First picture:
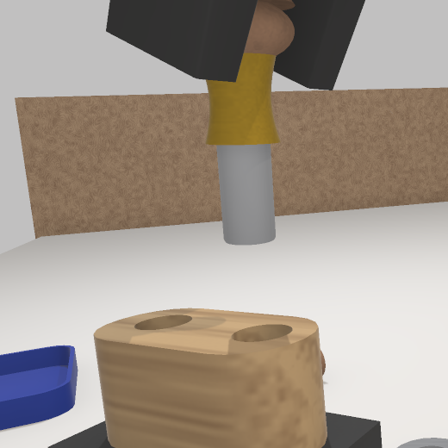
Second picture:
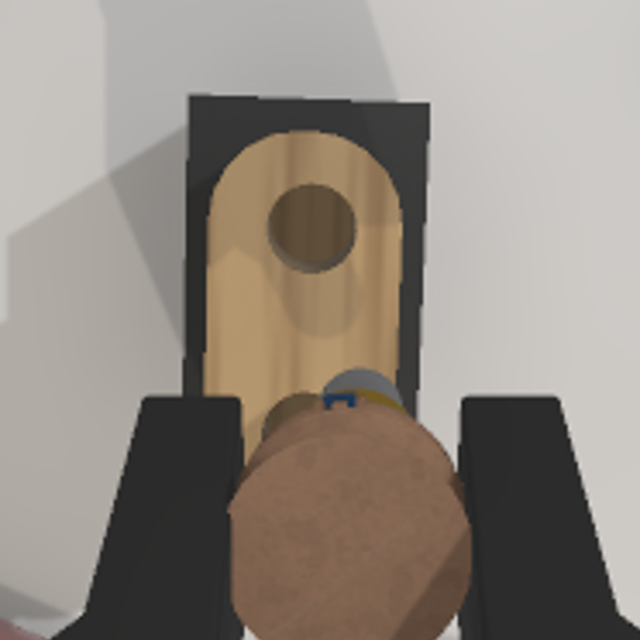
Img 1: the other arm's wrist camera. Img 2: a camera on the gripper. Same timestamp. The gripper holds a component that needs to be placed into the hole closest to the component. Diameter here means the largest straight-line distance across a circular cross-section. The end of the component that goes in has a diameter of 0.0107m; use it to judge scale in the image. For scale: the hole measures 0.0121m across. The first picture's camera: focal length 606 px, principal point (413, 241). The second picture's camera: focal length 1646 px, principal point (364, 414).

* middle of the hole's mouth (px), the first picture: (262, 332)
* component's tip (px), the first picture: (250, 239)
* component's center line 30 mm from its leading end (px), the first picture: (240, 94)
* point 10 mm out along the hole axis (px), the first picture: (257, 284)
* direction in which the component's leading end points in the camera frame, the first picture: [0.01, 0.98, 0.22]
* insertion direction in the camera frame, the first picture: [0.06, 0.99, 0.14]
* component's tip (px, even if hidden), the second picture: (360, 408)
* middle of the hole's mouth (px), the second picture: (305, 435)
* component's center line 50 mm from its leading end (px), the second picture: (348, 533)
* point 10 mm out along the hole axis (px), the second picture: (305, 449)
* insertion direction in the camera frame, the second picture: [-0.03, -0.17, 0.99]
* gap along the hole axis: 17.8 mm
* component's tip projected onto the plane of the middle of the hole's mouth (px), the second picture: (356, 387)
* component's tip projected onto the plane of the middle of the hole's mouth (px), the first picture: (258, 321)
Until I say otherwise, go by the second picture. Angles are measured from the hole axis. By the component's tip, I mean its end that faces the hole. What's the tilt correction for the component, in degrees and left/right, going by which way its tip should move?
3° left
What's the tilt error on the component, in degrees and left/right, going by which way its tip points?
3° right
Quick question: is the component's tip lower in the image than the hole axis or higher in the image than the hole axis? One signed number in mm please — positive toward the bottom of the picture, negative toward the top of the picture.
-6.7
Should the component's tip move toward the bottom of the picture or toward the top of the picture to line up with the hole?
down
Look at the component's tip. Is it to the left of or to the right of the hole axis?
right
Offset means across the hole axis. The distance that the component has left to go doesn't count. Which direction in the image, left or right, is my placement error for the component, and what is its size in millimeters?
Right, 7.0 mm
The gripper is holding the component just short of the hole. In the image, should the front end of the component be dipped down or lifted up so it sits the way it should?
down
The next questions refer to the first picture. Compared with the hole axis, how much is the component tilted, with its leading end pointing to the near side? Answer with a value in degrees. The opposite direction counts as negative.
-5
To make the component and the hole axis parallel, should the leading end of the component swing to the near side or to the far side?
near side
